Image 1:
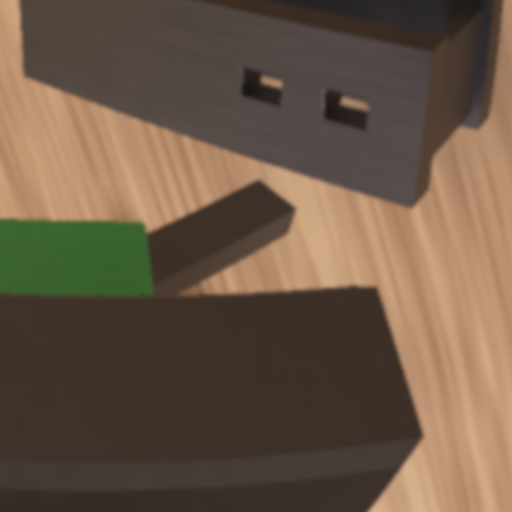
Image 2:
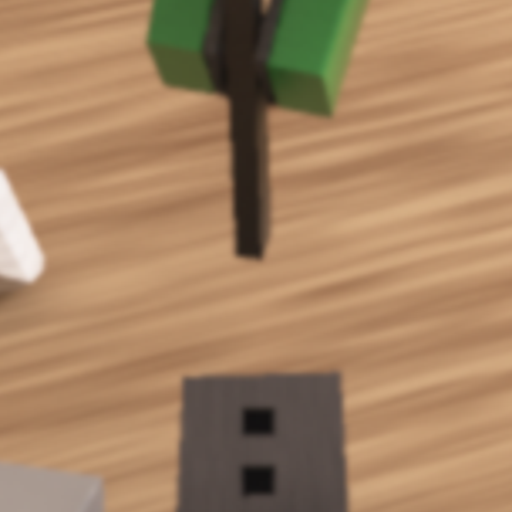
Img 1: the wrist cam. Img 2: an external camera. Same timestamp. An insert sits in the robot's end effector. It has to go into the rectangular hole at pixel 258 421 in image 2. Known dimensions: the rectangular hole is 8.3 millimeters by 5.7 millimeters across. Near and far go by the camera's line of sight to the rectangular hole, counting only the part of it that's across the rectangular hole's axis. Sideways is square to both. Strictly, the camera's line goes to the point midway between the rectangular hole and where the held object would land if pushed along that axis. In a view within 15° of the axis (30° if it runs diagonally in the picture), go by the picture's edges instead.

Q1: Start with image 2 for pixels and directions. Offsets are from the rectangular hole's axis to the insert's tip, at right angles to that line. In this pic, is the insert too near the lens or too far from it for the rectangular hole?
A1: Too far
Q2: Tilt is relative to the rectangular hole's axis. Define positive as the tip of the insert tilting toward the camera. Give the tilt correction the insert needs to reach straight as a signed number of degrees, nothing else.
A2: 10
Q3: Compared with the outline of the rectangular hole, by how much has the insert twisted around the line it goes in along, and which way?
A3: Clockwise, 13°.
